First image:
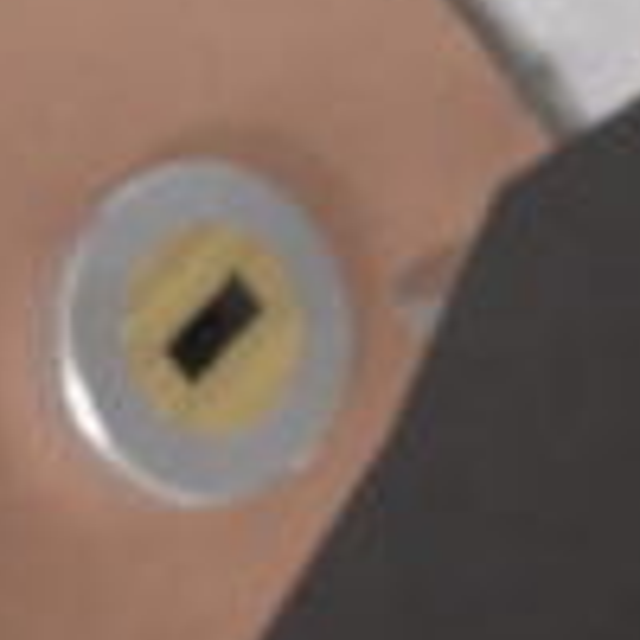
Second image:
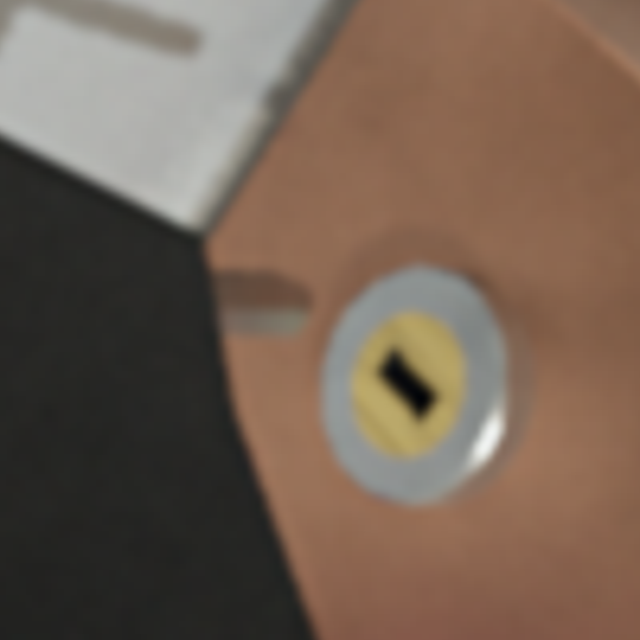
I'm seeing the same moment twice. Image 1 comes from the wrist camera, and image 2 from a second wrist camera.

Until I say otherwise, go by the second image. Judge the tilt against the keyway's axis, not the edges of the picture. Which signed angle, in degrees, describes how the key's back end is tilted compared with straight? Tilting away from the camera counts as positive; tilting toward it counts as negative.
-8°

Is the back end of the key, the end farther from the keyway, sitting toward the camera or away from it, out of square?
Toward the camera

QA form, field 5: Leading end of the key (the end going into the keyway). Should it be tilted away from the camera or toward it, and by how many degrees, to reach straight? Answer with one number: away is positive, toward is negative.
-8°

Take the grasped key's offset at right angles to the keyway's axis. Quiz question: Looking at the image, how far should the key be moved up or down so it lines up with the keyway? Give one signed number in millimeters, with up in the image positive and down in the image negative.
-6 mm

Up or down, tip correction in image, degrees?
Down 4°

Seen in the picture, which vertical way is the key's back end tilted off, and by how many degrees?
Down, 4°

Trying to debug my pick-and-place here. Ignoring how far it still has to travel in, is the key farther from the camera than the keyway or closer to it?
Farther

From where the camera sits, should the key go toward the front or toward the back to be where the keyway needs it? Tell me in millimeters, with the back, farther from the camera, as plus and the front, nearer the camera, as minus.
-2 mm
